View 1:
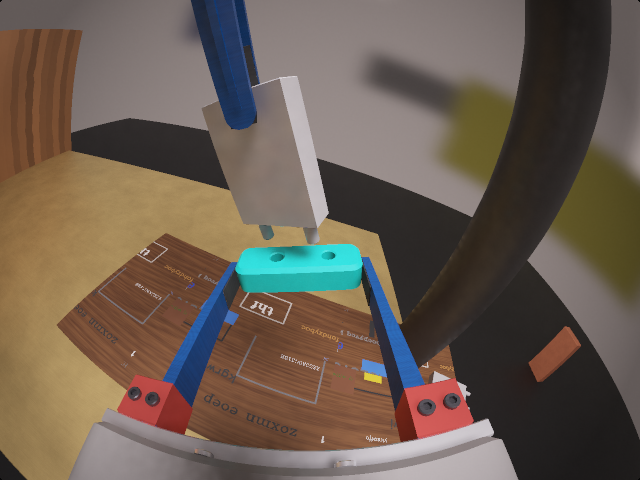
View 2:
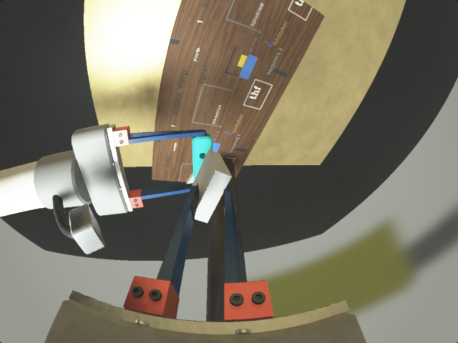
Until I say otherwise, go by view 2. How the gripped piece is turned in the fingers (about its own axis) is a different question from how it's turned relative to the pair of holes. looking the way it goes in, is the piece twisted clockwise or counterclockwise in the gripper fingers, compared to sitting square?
clockwise

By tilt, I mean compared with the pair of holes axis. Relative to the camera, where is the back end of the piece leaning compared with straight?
Toward the camera

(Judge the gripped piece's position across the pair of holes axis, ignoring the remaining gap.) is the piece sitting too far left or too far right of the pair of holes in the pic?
too far right

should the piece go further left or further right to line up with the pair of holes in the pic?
further left

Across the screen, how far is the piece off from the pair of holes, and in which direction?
2.5 mm to the right

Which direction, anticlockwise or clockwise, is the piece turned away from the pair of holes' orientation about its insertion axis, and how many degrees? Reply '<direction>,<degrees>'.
clockwise,25

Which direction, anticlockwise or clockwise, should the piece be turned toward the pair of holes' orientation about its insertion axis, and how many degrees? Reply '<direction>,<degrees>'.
anticlockwise,25

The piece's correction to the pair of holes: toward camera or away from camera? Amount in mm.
Away from camera, 5.7 mm.
